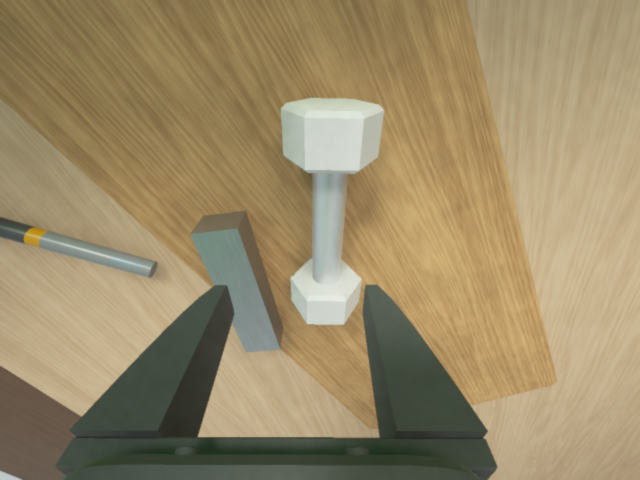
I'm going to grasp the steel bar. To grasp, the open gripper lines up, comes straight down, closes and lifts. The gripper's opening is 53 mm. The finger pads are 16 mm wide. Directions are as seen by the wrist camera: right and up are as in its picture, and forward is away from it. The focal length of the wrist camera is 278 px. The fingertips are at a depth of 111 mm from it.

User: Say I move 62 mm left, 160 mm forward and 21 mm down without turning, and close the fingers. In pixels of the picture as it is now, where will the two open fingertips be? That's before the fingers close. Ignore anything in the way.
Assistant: (220, 285) and (274, 285)

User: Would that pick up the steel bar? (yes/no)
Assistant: yes

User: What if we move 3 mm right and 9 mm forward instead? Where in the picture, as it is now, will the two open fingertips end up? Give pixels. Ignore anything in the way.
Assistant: (244, 294) and (367, 294)

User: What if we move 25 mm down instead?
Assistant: (231, 360) and (363, 360)

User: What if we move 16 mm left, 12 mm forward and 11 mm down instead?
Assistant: (204, 318) and (324, 317)

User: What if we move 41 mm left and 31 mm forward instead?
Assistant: (169, 286) and (273, 285)
